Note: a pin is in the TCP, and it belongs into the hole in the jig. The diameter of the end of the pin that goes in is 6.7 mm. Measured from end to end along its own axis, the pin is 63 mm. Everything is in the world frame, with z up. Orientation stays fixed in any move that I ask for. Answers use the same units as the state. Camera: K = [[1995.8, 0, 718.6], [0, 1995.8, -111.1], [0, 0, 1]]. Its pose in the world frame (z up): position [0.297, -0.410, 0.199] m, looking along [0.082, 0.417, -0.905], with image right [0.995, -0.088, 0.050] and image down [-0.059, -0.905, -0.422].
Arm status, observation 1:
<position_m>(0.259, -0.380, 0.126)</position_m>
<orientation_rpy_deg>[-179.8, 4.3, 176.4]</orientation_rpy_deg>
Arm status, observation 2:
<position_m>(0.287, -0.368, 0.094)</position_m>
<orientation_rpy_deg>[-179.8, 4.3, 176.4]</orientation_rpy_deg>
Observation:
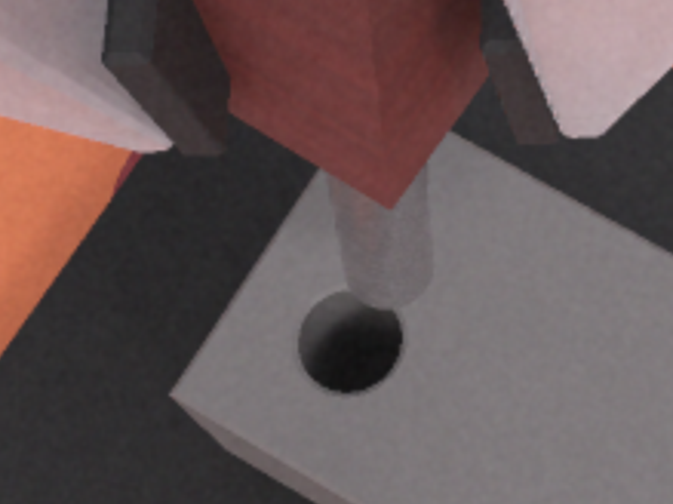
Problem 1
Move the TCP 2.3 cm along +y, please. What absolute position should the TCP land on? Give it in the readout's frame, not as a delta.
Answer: (0.287, -0.345, 0.094)
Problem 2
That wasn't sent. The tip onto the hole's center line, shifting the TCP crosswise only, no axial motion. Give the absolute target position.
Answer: (0.283, -0.371, 0.094)
